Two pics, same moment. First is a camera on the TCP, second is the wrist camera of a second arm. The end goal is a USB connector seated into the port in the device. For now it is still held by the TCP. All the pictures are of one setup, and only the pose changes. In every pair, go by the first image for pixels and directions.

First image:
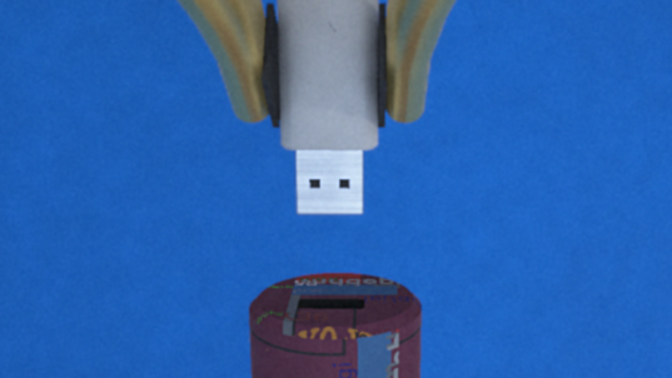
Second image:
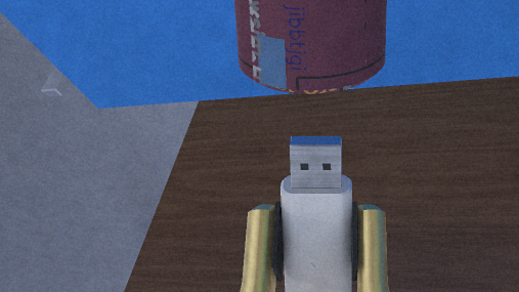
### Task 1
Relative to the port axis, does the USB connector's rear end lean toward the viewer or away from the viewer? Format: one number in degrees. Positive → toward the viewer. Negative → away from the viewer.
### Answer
0
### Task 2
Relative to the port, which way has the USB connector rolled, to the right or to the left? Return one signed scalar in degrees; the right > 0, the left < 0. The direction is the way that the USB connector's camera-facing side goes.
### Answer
0
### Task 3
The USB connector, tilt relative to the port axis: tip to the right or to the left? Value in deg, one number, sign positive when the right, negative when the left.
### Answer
0
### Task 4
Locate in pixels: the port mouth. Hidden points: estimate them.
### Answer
(331, 303)
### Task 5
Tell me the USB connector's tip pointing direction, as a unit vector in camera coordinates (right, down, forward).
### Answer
[0.00, 0.97, 0.24]

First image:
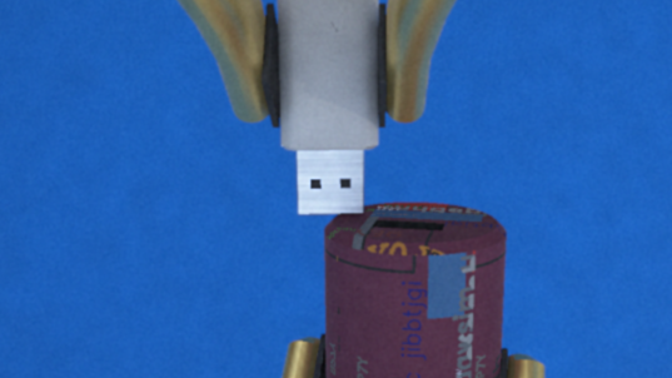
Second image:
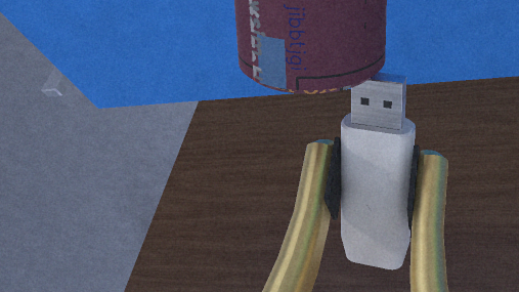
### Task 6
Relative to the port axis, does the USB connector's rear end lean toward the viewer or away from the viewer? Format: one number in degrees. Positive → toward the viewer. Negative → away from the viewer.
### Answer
0
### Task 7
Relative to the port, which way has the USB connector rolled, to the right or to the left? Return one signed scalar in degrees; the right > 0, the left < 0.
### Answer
+16
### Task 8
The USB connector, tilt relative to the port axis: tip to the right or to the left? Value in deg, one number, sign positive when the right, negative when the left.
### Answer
0
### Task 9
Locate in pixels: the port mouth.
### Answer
(408, 225)
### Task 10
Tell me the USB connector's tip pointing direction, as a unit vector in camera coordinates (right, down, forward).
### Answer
[0.00, 0.97, 0.24]

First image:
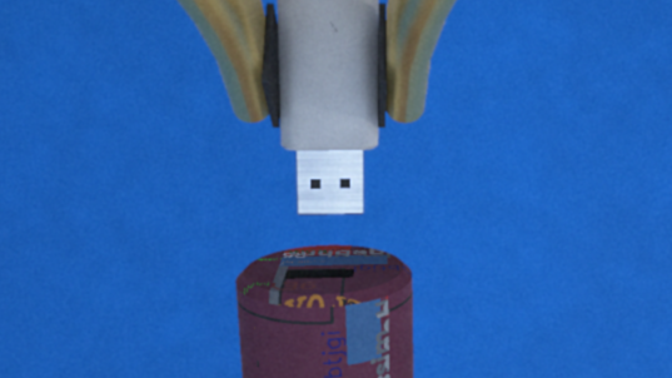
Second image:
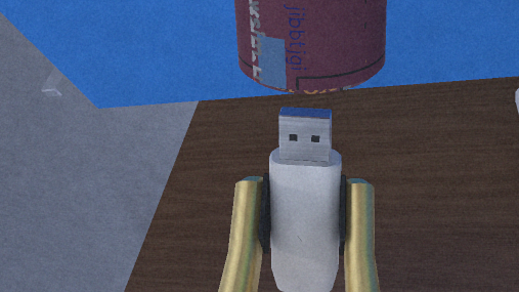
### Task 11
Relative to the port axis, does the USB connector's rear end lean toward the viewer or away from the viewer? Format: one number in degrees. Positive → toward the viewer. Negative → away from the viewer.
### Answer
0
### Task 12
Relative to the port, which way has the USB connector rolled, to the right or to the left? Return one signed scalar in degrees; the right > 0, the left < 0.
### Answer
+4
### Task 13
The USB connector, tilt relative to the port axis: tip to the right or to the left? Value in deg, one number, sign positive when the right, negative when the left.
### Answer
-1
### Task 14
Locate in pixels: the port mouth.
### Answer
(319, 273)
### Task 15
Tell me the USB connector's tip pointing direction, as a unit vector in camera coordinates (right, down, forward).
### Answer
[0.00, 0.97, 0.24]
